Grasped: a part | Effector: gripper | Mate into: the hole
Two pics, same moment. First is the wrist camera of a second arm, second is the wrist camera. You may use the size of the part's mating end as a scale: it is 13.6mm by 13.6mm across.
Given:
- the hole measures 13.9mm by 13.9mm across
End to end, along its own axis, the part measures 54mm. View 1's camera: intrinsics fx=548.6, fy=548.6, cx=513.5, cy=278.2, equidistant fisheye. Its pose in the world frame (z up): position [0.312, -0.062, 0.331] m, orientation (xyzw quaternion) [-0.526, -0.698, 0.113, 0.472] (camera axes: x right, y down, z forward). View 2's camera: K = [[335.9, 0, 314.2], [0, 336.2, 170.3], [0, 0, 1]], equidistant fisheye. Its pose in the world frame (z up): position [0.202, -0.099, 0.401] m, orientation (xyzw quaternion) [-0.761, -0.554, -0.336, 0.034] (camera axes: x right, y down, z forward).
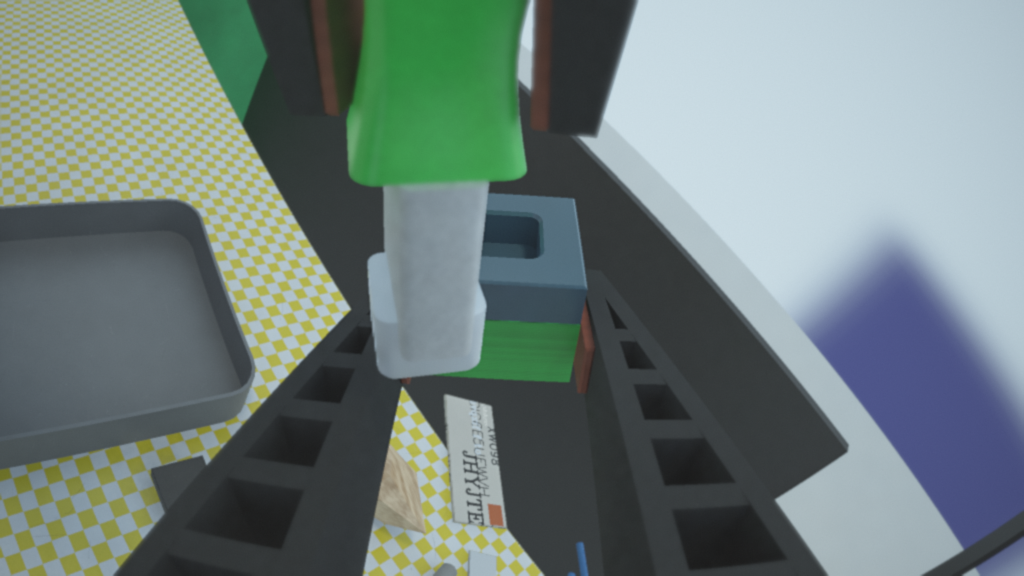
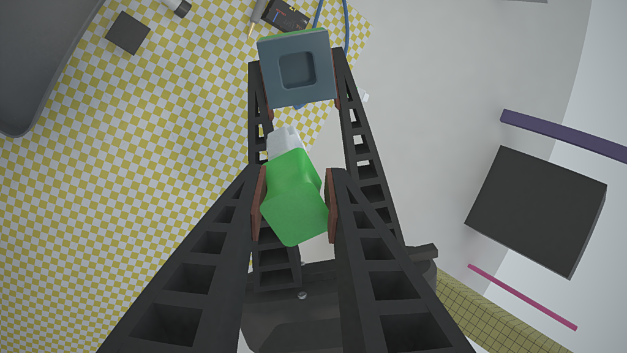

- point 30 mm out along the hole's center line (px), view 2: (300, 88)
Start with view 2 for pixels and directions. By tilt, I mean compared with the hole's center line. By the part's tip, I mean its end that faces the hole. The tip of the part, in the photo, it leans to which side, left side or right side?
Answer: left
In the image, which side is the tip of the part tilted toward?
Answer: Left
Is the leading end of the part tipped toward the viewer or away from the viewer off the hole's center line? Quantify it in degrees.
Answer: away, 1 deg
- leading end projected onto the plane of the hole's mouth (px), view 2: (286, 142)
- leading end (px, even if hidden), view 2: (286, 144)
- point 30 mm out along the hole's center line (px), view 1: (511, 74)
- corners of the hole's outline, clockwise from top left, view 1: (467, 210), (539, 214), (541, 257), (460, 253)
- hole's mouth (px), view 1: (502, 232)
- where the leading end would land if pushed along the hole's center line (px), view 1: (424, 349)
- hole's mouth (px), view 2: (297, 70)
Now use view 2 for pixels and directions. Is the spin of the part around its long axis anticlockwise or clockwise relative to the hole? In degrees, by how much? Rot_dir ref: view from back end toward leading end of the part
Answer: anticlockwise, 17 deg
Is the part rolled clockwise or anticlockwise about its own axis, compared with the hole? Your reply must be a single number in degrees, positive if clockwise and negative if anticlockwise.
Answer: -17
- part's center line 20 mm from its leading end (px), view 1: (426, 217)
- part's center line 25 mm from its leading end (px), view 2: (290, 170)
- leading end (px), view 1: (423, 339)
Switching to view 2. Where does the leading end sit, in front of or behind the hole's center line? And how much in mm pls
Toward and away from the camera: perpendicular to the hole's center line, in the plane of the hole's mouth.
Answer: behind, 31.2 mm
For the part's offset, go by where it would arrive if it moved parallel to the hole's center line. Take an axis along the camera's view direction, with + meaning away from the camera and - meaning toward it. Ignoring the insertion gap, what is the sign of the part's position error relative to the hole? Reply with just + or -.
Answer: +
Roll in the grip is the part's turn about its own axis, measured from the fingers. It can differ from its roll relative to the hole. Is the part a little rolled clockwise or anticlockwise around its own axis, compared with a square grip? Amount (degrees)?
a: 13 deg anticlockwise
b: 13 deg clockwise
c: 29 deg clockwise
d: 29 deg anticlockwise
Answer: d
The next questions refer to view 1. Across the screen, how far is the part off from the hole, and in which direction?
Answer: 12.3 mm to the left
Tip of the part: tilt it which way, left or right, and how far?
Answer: 4° to the right
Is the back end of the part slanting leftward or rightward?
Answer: It slants rightward.
